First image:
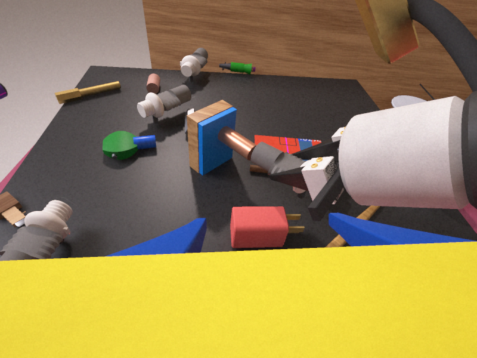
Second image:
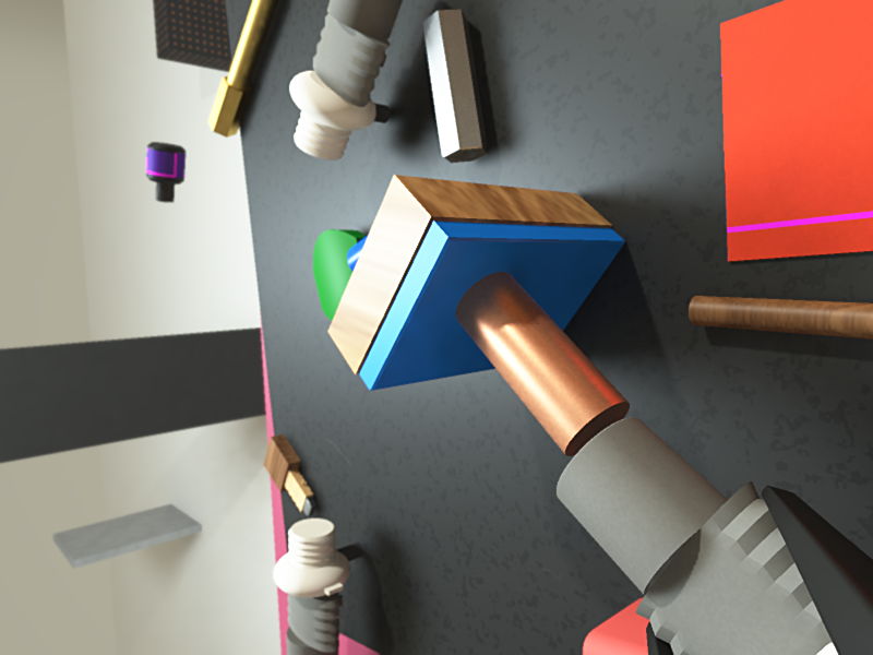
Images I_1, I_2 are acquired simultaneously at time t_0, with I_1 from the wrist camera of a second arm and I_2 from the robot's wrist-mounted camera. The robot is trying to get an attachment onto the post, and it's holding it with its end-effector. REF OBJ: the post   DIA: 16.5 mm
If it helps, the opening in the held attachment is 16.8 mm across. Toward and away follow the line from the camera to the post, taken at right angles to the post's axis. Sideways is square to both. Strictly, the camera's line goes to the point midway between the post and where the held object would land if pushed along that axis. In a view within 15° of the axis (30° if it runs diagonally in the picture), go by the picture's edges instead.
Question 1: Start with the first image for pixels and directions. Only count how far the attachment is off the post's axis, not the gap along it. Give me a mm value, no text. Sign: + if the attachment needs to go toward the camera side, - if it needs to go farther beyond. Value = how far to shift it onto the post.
-4
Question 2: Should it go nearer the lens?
No
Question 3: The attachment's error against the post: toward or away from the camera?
Toward
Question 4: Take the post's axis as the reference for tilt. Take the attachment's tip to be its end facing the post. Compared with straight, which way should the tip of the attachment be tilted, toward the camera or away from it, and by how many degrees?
Away from the camera, 4°
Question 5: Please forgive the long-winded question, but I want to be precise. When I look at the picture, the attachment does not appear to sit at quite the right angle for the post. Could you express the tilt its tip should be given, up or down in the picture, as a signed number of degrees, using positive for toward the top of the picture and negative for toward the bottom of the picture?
+6°
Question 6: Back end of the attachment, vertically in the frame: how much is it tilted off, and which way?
6°, up
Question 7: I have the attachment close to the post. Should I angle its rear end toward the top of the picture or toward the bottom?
Bottom
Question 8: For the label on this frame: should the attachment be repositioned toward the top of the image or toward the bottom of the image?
Bottom
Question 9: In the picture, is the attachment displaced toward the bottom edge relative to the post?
No
